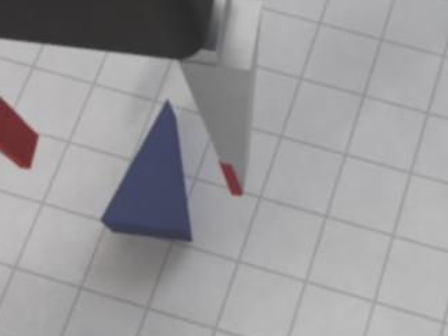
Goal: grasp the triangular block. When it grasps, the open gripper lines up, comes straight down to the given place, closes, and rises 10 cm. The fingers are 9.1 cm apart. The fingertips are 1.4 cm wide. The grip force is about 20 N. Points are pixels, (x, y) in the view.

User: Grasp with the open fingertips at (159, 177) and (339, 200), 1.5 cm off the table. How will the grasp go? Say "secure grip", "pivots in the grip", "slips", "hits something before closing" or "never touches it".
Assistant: hits something before closing
